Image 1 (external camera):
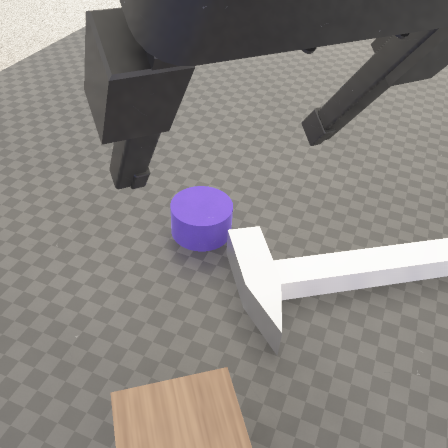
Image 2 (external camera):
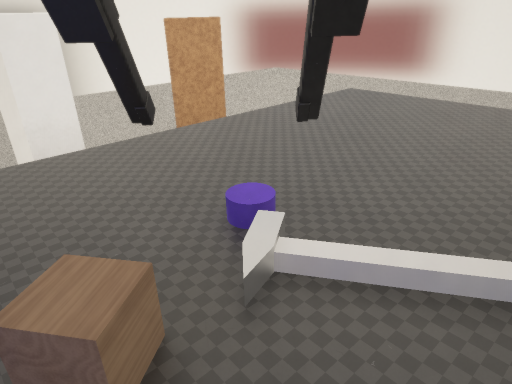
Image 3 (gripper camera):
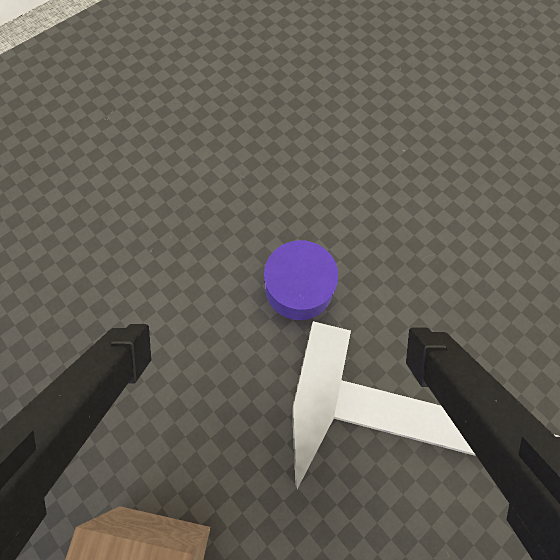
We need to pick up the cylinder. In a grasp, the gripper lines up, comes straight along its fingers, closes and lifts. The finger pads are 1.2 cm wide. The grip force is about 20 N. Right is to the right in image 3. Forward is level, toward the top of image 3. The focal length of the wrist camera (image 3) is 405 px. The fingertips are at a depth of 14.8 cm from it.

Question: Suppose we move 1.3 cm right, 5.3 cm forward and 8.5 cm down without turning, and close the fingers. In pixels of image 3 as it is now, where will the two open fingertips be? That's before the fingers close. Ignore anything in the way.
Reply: (222, 285) and (377, 287)

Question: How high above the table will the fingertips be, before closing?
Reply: 2.7 cm

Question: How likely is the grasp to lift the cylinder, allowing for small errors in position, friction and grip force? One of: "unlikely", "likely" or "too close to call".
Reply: unlikely

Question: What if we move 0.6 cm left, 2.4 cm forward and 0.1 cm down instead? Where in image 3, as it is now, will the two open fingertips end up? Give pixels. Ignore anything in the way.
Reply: (143, 282) and (384, 285)

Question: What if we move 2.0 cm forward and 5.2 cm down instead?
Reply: (185, 325) and (371, 328)

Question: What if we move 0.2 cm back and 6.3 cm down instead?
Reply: (186, 371) and (370, 373)

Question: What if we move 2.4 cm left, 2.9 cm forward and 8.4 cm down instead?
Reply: (156, 323) and (317, 325)

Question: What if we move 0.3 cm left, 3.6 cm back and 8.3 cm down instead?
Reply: (183, 441) and (361, 443)

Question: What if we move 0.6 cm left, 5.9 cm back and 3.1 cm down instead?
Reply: (140, 511) and (383, 514)

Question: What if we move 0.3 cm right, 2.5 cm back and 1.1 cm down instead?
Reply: (160, 415) and (413, 418)

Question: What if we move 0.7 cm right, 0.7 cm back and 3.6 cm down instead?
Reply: (189, 376) and (400, 378)
